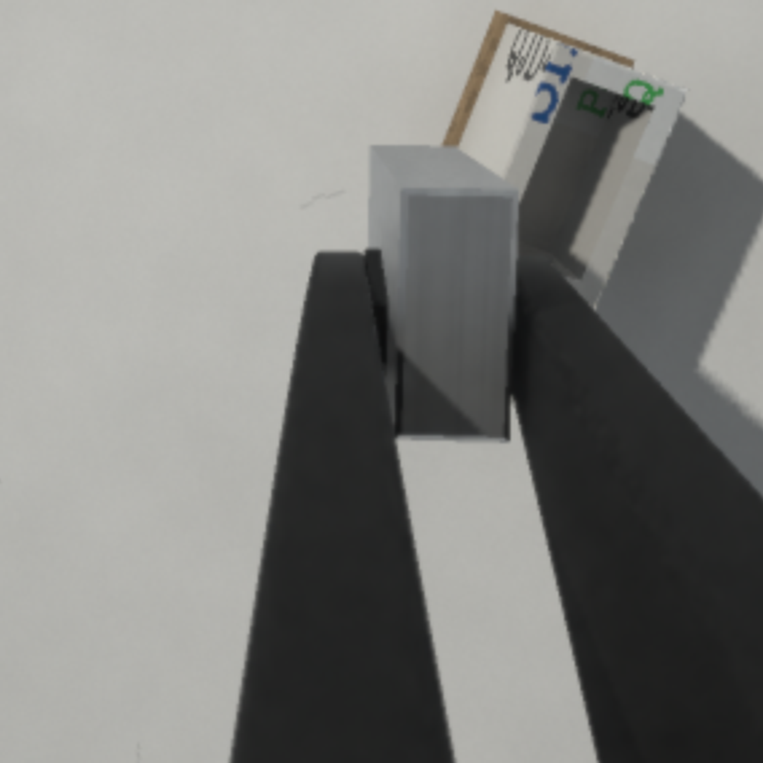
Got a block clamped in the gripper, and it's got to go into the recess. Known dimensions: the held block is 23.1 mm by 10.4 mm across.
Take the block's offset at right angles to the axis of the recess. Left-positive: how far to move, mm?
-21.6 mm
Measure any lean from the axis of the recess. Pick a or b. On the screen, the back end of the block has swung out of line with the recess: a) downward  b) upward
b
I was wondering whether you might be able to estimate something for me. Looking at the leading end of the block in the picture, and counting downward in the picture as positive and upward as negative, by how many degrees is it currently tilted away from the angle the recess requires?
+5°
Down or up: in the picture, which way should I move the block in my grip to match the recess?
up
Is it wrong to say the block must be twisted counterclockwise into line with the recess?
Yes
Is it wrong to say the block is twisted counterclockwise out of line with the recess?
No
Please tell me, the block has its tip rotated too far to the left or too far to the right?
Too far to the right.
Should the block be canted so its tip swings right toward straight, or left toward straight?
Left
